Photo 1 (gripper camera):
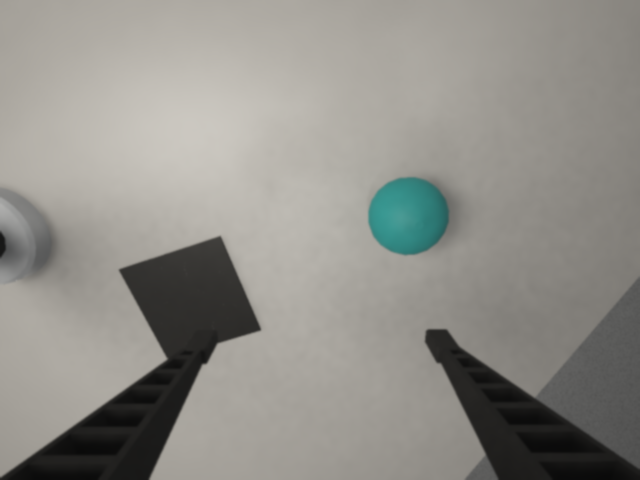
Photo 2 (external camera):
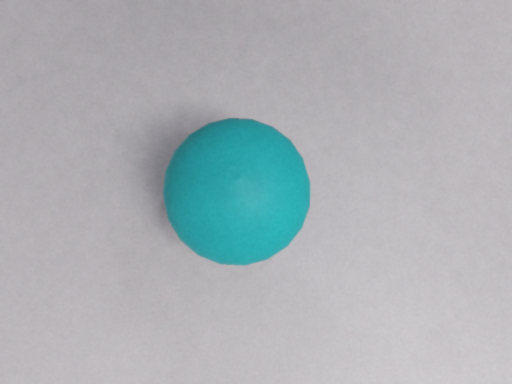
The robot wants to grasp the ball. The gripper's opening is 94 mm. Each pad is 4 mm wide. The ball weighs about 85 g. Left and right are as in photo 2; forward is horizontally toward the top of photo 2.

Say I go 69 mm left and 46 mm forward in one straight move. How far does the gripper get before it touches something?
All the way
